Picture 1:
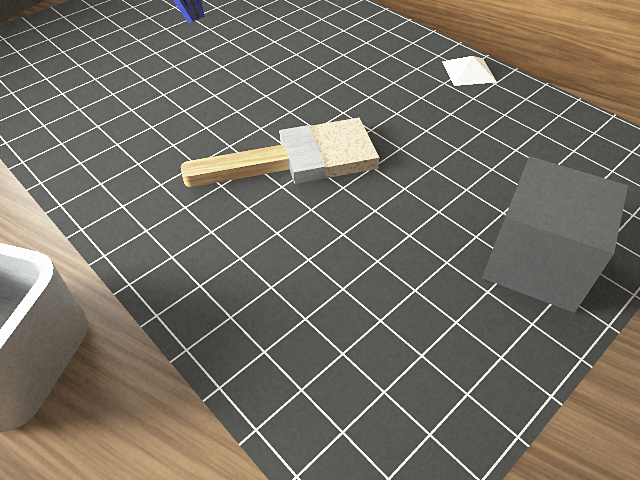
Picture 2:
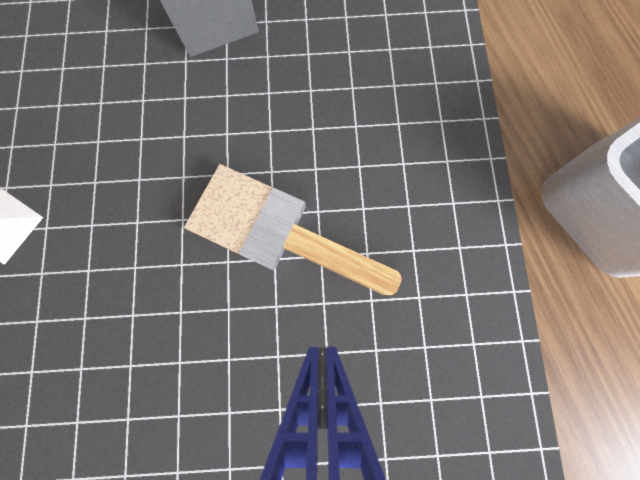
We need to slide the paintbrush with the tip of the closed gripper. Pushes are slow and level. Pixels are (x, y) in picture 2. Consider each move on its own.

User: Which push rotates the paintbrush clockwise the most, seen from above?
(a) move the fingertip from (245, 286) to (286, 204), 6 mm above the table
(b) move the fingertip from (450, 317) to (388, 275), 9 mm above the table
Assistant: (a)

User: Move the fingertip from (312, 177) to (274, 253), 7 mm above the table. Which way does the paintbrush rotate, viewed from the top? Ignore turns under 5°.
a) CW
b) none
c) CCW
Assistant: a

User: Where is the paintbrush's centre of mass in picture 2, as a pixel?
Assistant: (278, 231)

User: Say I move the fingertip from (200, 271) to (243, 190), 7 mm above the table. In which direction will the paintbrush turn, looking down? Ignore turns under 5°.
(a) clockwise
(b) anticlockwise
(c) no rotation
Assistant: a

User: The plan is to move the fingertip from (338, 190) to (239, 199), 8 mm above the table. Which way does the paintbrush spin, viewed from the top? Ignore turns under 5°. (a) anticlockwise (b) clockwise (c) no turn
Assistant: a

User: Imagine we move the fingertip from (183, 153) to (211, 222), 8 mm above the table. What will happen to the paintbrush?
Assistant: It slides, and turns counterclockwise by about 15° (seen from above).

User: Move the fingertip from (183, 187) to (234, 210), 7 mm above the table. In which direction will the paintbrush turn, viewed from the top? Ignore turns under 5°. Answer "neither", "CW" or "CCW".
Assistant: neither

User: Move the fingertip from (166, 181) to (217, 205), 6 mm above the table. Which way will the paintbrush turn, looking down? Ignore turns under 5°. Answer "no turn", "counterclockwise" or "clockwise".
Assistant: no turn

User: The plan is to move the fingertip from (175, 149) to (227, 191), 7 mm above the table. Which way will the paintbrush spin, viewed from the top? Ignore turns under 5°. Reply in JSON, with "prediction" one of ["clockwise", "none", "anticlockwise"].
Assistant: {"prediction": "none"}

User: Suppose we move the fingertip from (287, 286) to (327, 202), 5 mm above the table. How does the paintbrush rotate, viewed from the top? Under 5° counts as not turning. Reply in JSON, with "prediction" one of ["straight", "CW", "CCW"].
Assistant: {"prediction": "CCW"}

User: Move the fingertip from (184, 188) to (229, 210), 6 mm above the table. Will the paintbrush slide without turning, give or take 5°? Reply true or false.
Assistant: true

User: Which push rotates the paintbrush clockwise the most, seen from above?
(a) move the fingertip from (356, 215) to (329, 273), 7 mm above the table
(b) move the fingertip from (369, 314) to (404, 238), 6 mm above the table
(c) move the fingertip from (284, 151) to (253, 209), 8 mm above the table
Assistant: (a)
